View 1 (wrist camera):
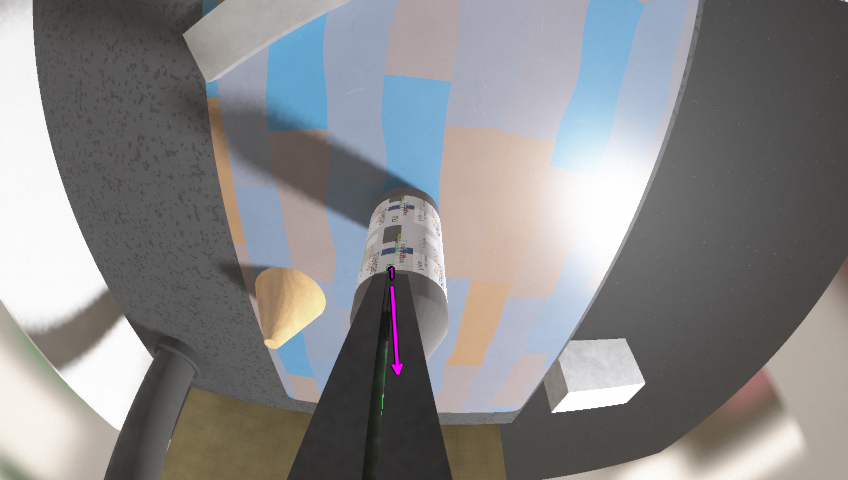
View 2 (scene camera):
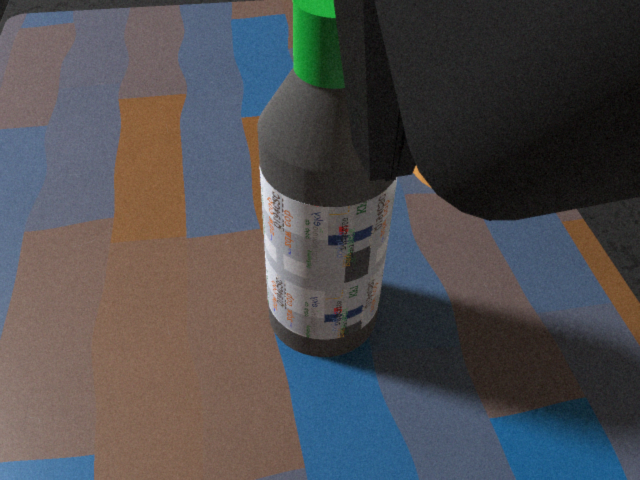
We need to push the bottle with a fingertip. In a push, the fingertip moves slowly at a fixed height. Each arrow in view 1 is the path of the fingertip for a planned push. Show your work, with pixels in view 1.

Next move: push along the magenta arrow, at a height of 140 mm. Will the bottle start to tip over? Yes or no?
Center of mass: [402, 272]
Path: [392, 287] to [397, 373]
The push is 140 mm up, and the edge of the base is 28 mm past the center of mass.
Tipping takes table friction over about 0.2, and most tables have more.
Answer: Yes
